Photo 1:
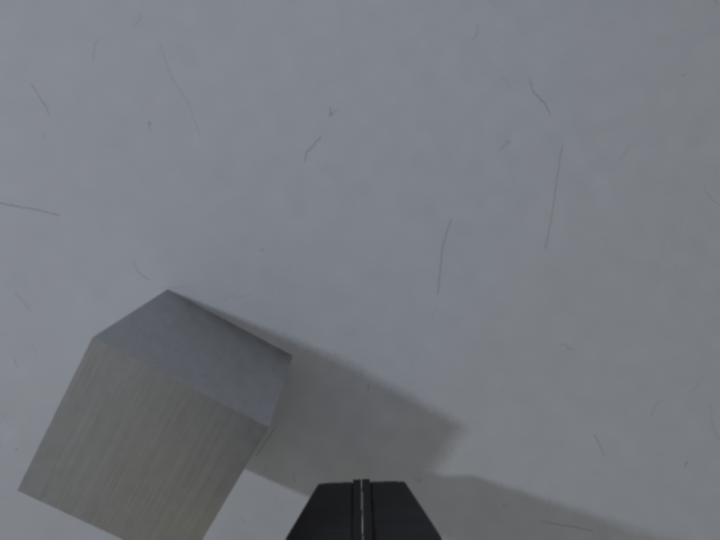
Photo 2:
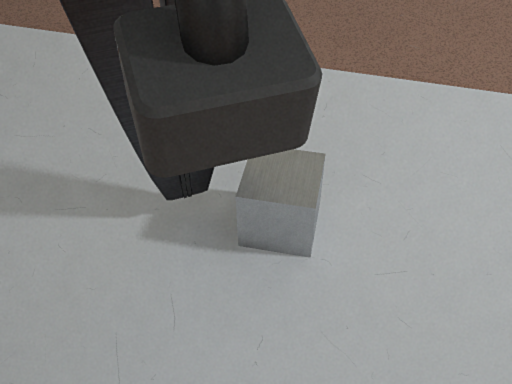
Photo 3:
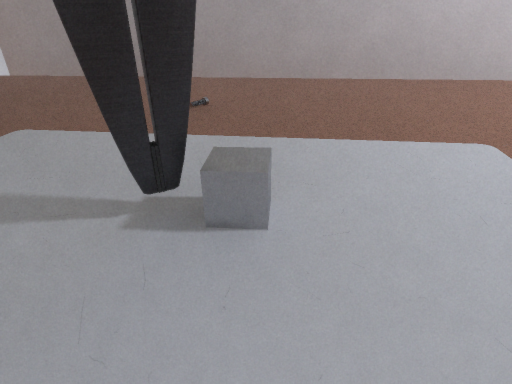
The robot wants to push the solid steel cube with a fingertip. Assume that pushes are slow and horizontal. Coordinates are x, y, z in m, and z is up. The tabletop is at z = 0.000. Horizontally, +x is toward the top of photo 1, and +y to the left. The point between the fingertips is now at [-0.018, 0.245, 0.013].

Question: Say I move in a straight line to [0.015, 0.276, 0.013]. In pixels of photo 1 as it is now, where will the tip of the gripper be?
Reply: [212, 362]

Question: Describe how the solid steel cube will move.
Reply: It slides, and turns counterclockwise by about 35° (seen from above).
